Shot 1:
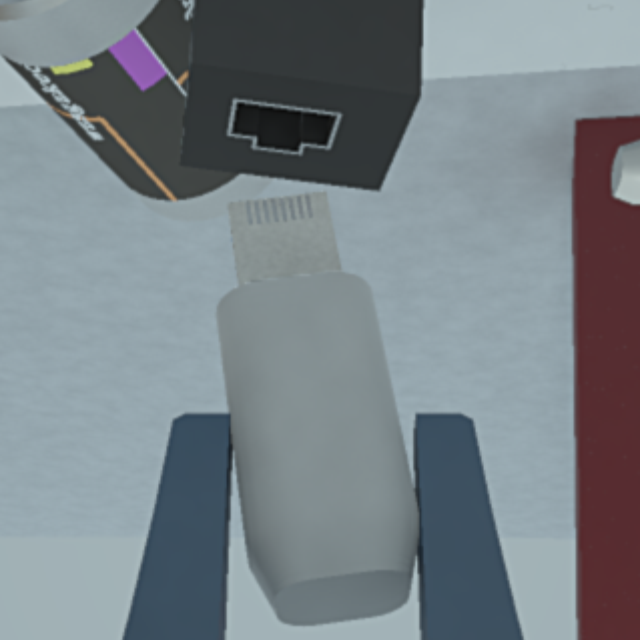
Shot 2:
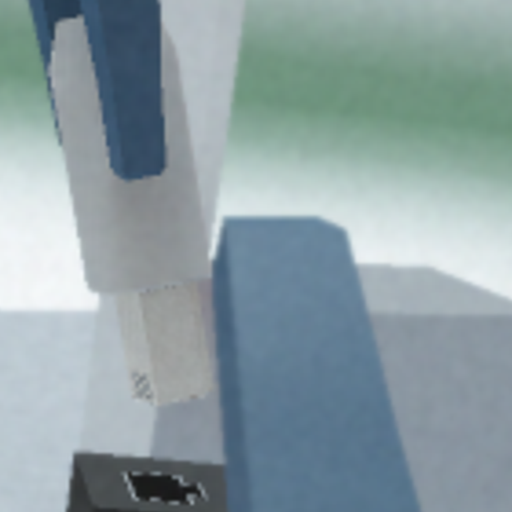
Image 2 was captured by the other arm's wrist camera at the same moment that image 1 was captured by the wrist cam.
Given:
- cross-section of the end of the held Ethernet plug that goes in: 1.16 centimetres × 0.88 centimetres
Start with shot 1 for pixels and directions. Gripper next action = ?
Swing the held Ethernet plug's rear end 10 degrees to the left and 15 degrees away from the viewer, pivoting on its leading end. Twist it 10 degrees clockwise, as seen from its rear end. Then push it straight in.
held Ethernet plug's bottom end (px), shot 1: [278, 215]
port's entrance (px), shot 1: [283, 124]
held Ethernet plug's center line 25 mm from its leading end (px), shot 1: [307, 386]
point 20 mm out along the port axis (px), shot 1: [274, 274]
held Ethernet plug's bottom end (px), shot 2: [168, 397]
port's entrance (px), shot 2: [157, 487]
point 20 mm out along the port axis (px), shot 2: [177, 340]
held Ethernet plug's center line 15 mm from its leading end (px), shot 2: [149, 285]
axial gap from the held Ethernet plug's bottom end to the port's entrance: 12 mm
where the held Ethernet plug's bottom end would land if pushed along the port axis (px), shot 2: [156, 487]
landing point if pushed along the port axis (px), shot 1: [283, 123]
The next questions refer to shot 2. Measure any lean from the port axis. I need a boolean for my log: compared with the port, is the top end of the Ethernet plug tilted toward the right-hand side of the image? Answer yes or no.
no
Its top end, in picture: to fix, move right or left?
right
